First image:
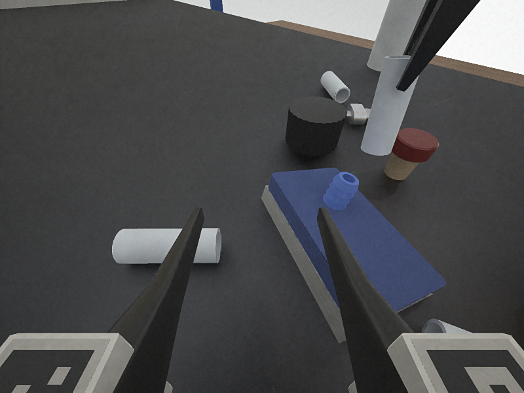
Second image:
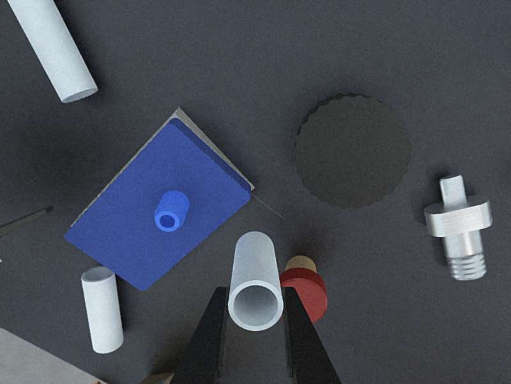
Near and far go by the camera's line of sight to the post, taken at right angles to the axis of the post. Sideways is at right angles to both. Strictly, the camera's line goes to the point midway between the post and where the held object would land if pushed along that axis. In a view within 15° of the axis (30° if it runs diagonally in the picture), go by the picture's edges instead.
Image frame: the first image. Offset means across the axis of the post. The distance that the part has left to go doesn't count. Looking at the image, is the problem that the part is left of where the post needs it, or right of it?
It's right of it.

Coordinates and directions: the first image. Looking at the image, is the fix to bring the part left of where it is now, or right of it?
The fix is to bring it left.

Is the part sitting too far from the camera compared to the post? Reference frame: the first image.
Yes

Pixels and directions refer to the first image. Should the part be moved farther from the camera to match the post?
No

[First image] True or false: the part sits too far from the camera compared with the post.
True

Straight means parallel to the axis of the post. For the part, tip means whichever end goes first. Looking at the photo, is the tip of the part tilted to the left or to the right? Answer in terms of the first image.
To the right.
